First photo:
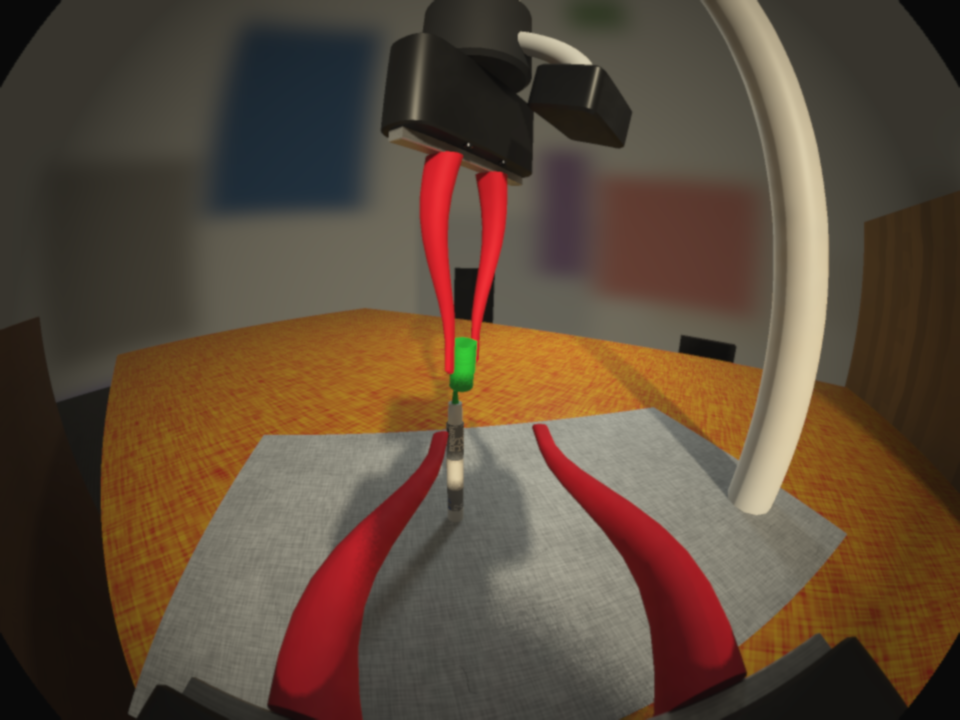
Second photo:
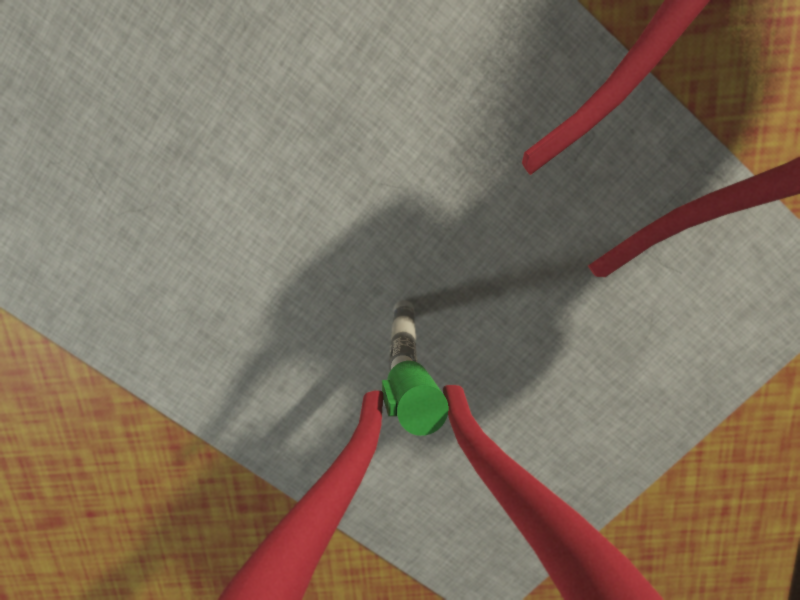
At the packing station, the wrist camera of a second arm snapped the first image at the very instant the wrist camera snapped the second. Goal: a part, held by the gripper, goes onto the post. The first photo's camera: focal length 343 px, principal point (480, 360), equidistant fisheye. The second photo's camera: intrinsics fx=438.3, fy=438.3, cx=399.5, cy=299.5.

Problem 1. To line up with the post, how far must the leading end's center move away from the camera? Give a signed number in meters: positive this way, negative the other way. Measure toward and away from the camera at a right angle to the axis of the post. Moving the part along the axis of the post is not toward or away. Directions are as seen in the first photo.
0.0056
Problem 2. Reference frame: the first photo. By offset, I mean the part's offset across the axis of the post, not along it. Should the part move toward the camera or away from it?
away
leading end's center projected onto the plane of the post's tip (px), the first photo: (461, 392)
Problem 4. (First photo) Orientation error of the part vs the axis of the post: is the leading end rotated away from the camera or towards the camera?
away
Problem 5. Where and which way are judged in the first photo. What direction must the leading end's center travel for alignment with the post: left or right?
left
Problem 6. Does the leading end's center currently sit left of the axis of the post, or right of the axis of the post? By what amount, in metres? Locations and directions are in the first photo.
right, 0.0035 m
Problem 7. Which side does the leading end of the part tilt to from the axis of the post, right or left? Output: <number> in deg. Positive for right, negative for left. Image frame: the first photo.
-2
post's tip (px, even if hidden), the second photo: (402, 392)
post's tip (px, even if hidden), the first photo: (455, 389)
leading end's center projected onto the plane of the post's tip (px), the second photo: (408, 375)
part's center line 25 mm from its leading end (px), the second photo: (420, 406)
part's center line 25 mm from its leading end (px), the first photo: (463, 347)
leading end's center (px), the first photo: (461, 386)
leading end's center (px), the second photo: (408, 381)
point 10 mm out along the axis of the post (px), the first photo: (455, 373)
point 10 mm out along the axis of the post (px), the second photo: (402, 406)
